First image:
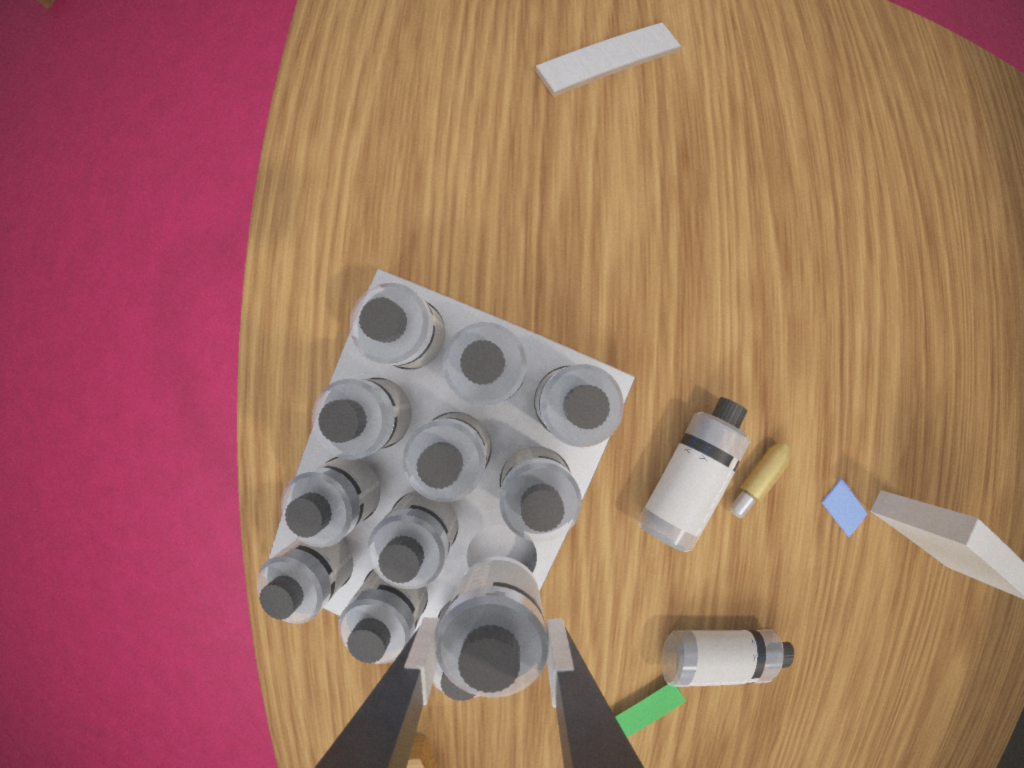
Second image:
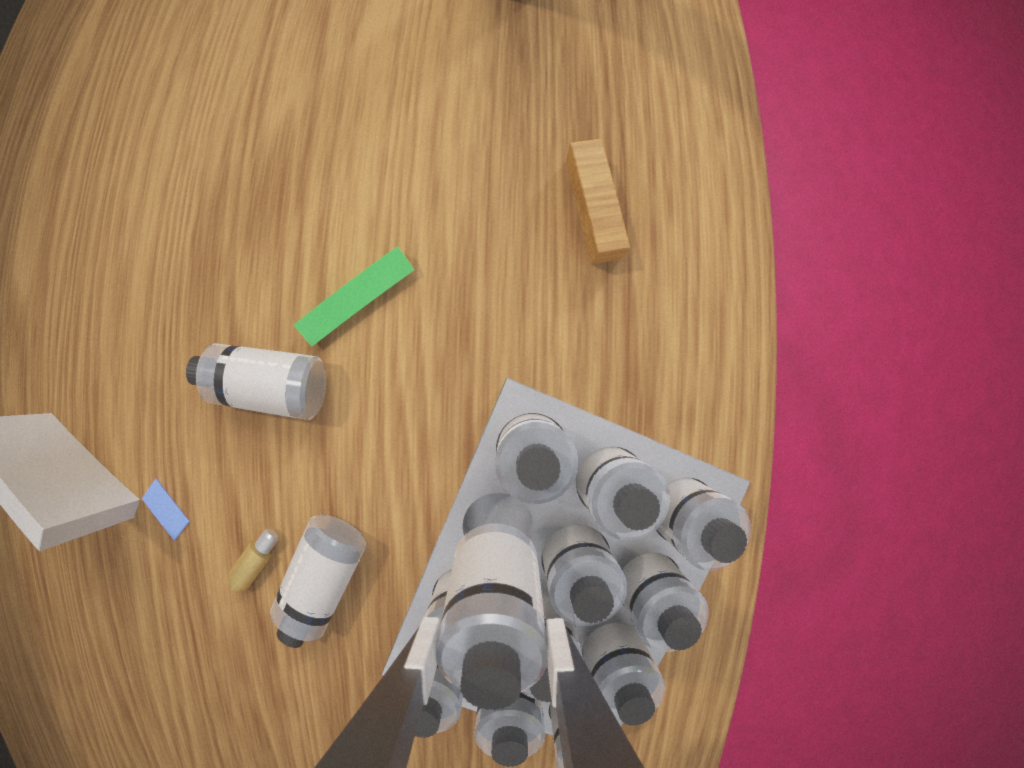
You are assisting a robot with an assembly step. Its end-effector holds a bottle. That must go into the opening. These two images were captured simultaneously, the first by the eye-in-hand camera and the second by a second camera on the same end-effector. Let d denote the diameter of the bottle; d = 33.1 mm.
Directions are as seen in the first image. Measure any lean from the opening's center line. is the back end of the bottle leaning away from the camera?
no
